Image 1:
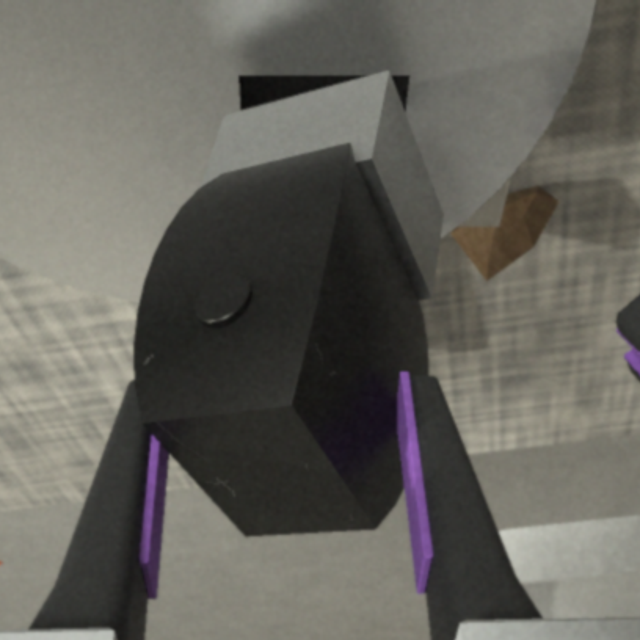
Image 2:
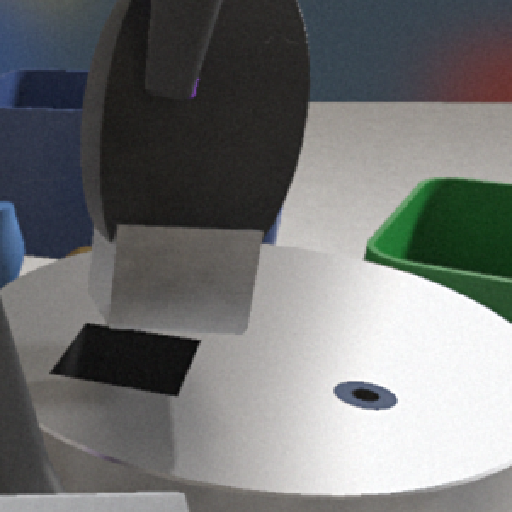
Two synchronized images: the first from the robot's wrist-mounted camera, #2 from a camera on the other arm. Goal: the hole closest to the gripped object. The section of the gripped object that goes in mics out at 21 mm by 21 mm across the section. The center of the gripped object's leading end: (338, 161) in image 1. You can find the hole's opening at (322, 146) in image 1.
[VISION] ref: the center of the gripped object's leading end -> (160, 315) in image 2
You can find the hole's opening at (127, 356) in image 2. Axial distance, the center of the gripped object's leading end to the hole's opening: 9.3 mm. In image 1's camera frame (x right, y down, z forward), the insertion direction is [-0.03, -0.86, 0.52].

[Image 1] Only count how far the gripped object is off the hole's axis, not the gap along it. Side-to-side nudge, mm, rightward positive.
-2 mm
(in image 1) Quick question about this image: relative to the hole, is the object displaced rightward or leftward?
It's displaced rightward.
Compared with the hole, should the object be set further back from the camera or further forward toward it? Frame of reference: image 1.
Further back
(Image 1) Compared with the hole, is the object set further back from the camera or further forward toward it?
Further forward
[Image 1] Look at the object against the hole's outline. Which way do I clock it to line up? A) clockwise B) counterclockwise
A
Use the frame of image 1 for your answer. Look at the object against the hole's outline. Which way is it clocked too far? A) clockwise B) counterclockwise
B
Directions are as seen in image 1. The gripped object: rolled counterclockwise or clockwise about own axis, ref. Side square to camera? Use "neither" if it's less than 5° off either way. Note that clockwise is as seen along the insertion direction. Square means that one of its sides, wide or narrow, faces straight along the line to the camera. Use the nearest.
counterclockwise
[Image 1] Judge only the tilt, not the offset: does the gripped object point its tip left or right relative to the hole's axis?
right
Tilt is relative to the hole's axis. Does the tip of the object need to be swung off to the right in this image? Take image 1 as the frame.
No.
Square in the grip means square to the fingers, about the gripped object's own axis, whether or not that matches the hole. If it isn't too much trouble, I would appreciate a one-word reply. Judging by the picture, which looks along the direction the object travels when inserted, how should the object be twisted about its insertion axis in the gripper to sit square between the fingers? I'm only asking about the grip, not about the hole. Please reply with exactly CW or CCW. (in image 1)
CW
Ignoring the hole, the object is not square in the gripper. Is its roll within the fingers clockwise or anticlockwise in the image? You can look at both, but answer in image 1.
Anticlockwise
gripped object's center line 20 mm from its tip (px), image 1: (311, 279)
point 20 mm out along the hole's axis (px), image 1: (327, 255)
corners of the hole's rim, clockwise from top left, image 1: (238, 75), (410, 75), (394, 206), (246, 207)
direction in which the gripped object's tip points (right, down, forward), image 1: [0.17, -0.84, 0.51]
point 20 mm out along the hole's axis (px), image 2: (135, 245)
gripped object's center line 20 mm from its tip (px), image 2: (176, 188)
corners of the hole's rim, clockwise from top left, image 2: (86, 322), (201, 339), (177, 396), (48, 373)
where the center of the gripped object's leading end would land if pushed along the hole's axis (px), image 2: (156, 365)
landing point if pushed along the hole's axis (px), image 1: (335, 112)
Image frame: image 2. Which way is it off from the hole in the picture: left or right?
Right
